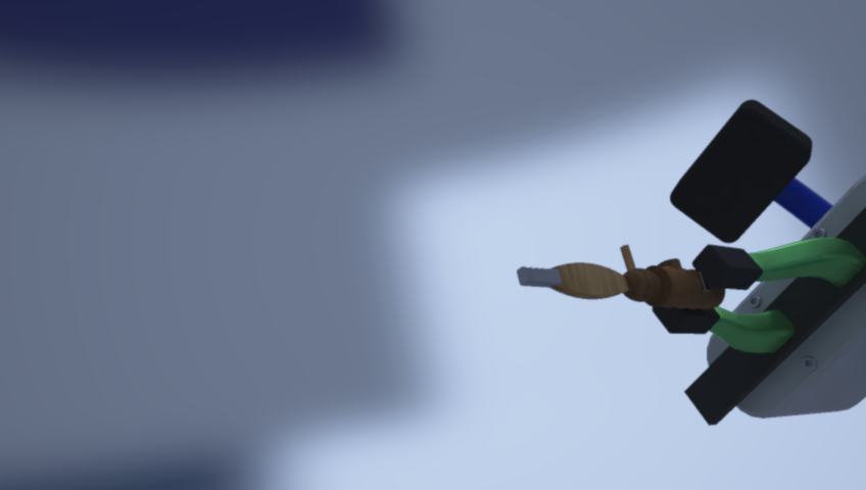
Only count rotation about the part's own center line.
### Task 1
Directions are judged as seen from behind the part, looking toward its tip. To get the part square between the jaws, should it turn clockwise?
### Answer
yes
